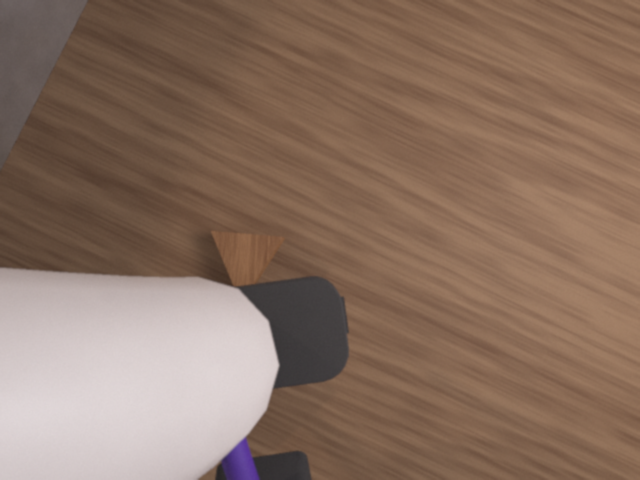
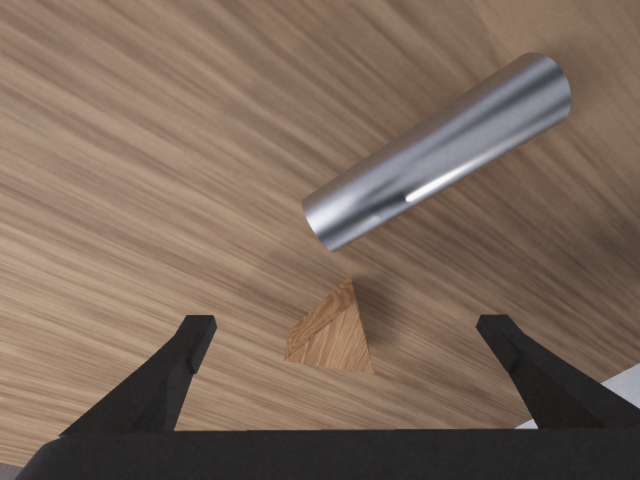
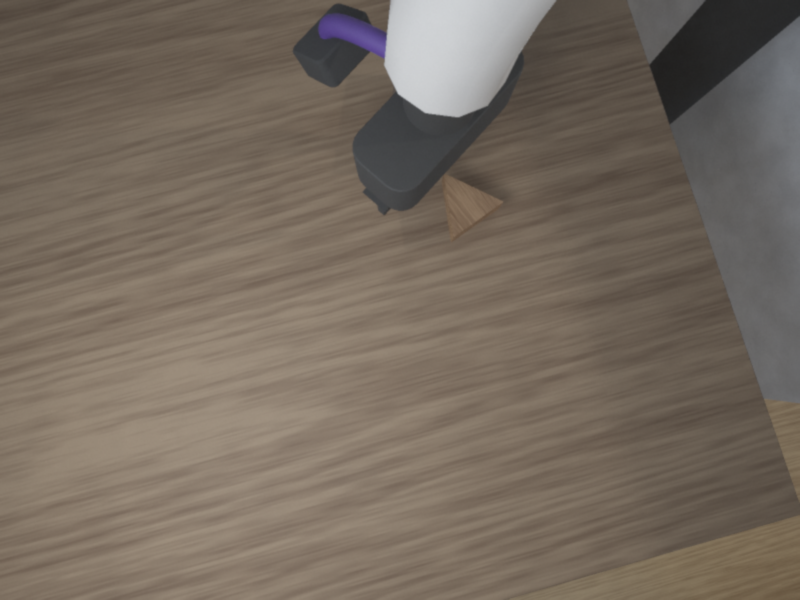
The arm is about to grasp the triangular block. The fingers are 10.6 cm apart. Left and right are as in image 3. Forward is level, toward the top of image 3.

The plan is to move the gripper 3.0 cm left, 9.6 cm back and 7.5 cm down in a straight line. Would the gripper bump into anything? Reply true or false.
true
